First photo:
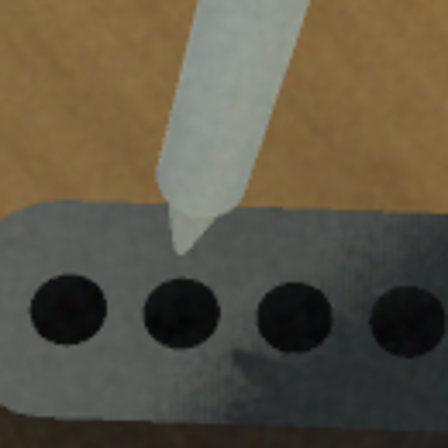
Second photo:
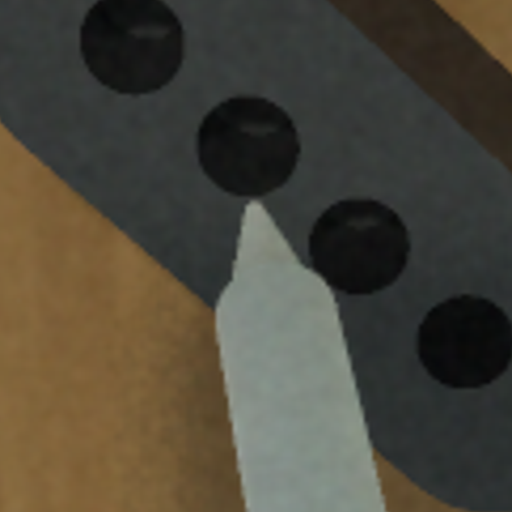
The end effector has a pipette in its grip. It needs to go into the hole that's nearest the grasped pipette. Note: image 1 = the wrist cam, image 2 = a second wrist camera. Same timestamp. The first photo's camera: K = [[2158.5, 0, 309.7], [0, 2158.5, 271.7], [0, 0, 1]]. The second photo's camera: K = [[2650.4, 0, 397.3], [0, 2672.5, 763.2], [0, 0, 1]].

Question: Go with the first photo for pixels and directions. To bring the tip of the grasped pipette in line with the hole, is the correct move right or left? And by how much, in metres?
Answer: left, 0.0010 m
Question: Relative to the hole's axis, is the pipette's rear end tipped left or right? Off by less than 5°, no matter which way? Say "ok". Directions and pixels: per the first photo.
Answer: right
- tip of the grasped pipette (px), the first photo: (180, 248)
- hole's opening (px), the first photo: (181, 313)
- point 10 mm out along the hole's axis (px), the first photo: (176, 281)
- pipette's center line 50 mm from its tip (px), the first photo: (243, 34)
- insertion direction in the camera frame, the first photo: [0.00, 0.39, 0.92]
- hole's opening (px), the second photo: (248, 146)
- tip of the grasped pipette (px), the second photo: (254, 210)
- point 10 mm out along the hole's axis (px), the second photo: (242, 183)
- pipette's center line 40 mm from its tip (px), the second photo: (304, 453)
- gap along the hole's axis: 0.0175 m
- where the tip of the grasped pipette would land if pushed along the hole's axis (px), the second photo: (262, 144)
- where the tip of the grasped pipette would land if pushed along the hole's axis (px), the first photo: (188, 305)
